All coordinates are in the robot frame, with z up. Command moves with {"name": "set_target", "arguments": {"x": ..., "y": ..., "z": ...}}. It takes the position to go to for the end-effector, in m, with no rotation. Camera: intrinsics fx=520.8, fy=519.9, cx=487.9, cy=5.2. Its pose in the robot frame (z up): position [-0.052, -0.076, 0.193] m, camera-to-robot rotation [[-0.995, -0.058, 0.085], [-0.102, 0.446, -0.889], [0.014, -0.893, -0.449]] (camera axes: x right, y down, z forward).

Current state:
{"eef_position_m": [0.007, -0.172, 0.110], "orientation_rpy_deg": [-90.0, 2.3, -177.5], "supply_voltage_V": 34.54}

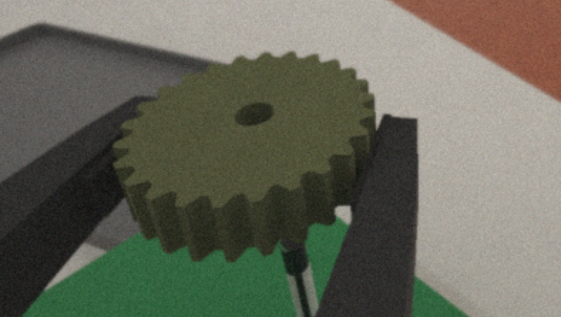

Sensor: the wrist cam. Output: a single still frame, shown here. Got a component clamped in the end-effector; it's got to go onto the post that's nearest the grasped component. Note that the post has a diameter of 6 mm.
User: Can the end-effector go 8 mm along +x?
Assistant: {"name": "set_target", "arguments": {"x": 0.015, "y": -0.172, "z": 0.110}}

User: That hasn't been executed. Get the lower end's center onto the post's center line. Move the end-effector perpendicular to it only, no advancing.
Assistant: {"name": "set_target", "arguments": {"x": 0.006, "y": -0.174, "z": 0.110}}
